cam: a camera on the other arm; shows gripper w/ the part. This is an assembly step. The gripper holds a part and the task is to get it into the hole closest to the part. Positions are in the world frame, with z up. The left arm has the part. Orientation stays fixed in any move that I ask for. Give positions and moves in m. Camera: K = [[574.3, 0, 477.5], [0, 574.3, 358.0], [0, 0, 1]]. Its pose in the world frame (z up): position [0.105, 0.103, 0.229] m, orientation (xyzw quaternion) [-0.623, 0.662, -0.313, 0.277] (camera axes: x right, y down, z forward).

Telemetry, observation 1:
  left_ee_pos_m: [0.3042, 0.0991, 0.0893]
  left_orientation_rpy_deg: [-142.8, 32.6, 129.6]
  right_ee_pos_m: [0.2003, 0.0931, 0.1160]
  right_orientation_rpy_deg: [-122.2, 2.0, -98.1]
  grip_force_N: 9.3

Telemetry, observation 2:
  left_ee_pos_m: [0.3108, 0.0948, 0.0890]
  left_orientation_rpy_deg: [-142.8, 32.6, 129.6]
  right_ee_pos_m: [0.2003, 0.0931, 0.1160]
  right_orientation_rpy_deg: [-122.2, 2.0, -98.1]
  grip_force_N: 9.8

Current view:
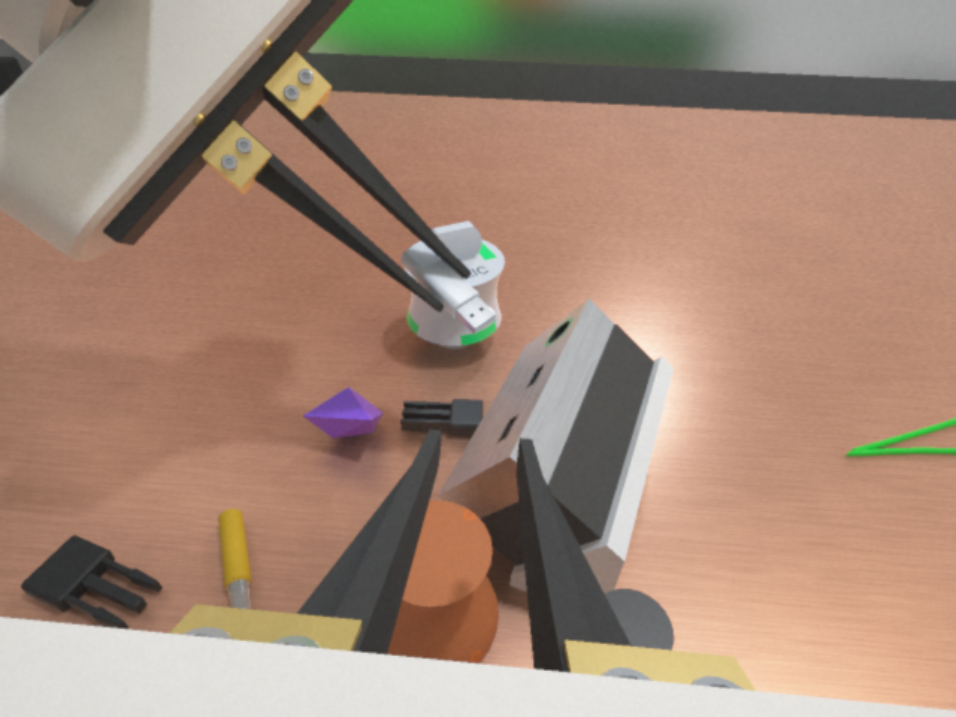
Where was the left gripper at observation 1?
[0.3042, 0.0991, 0.0893]
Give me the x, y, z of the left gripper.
[0.3108, 0.0948, 0.0890]
